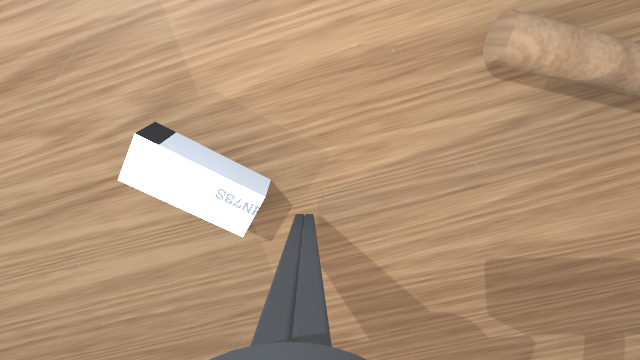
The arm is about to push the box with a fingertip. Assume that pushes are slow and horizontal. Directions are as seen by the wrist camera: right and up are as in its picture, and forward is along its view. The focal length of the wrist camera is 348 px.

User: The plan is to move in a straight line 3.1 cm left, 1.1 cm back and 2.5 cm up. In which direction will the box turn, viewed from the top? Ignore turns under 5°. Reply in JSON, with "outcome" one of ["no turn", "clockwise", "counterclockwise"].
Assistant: {"outcome": "counterclockwise"}

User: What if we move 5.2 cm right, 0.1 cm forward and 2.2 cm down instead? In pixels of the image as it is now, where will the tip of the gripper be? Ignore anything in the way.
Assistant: (398, 266)
